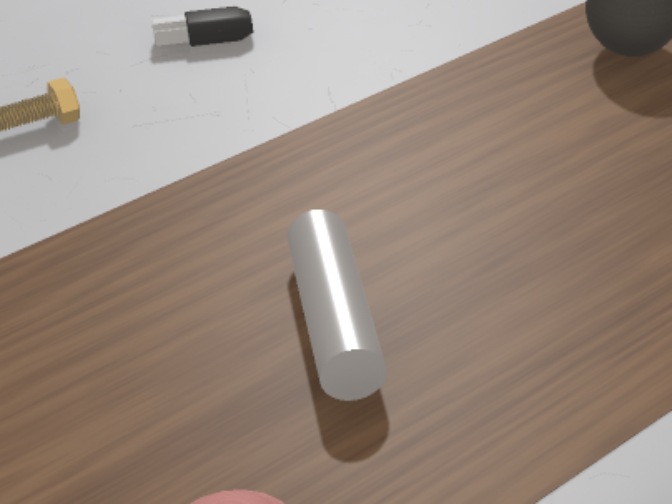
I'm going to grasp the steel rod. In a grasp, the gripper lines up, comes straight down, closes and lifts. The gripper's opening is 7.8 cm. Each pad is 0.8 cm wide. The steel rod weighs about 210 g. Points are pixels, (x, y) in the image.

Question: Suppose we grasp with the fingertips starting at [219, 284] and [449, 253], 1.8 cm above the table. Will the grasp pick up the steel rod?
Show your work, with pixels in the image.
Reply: Way in: clear.
The fingers overlap it by 0.3 cm from their tips.
They meet a corner or a slope.
That's too steep for friction to hold.
Answer: No.
